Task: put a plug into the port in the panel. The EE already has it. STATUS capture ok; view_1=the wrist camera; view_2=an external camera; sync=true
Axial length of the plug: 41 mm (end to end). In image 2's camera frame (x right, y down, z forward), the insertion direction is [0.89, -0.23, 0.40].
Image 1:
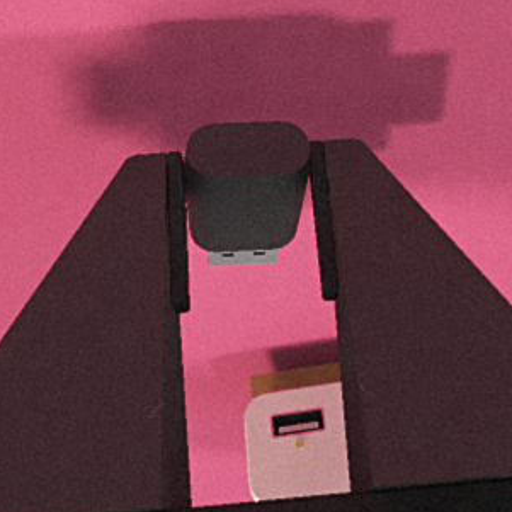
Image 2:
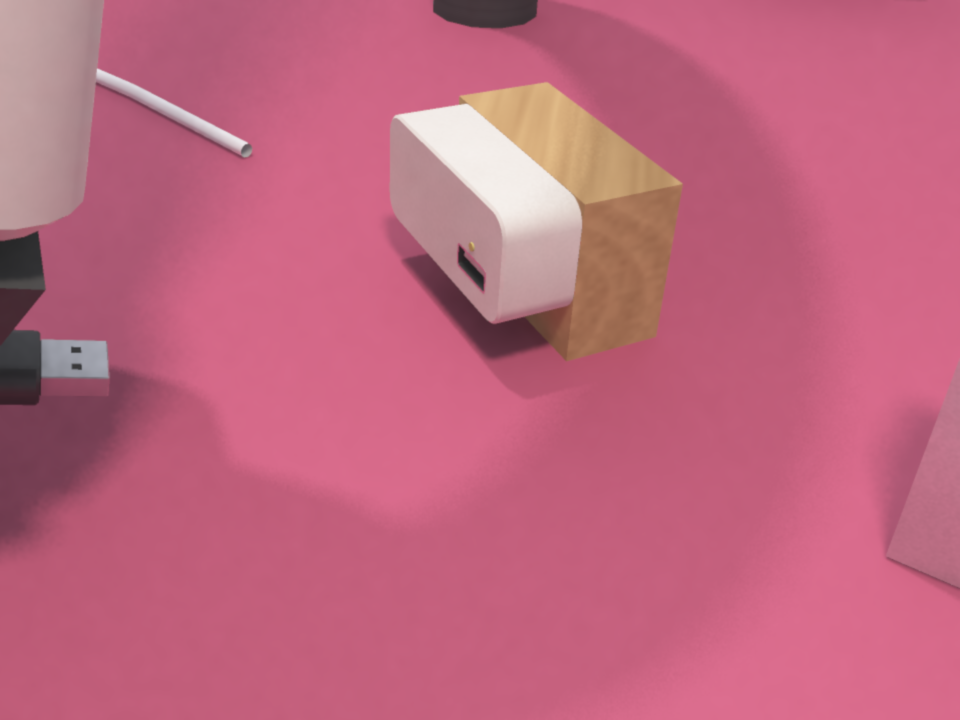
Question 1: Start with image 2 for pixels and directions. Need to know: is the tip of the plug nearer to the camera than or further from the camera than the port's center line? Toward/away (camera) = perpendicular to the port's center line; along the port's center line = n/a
further
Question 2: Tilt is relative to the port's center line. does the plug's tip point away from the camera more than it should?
no
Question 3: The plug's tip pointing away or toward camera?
toward
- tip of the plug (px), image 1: (242, 253)
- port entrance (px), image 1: (297, 422)
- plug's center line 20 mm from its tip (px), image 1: (244, 208)
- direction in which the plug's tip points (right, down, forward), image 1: [-0.08, 0.45, 0.89]
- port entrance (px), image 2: (471, 268)
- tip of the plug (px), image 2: (107, 368)
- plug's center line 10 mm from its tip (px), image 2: (51, 367)
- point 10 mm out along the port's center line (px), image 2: (429, 277)
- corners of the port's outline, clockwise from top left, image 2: (458, 244), (485, 272), (483, 292), (457, 263)
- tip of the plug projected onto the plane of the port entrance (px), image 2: (470, 284)
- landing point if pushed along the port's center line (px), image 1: (295, 406)
